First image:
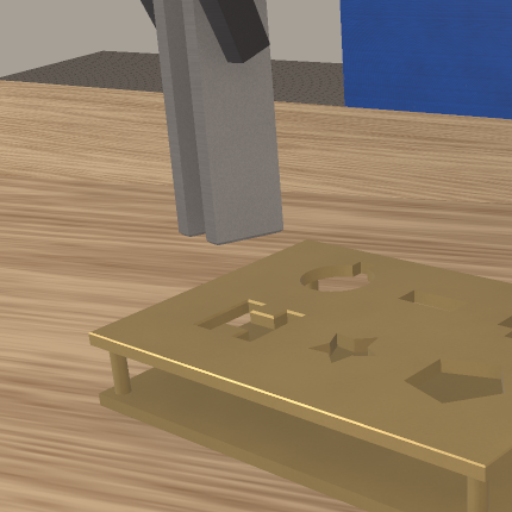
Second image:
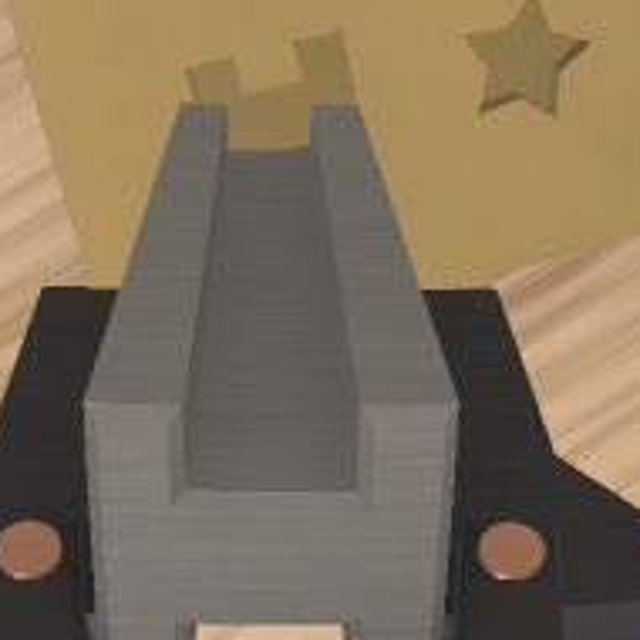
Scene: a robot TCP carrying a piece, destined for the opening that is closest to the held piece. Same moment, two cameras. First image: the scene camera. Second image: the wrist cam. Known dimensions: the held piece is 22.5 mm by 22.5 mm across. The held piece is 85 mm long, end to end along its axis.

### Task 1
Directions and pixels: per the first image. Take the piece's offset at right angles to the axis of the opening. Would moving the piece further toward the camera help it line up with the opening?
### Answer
Yes
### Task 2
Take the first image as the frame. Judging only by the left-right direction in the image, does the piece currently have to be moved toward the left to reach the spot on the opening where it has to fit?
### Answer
No
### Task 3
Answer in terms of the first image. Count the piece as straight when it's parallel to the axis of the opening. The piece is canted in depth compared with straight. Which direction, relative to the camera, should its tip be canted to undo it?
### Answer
Away from the camera
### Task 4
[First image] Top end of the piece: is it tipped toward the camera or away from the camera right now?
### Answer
away
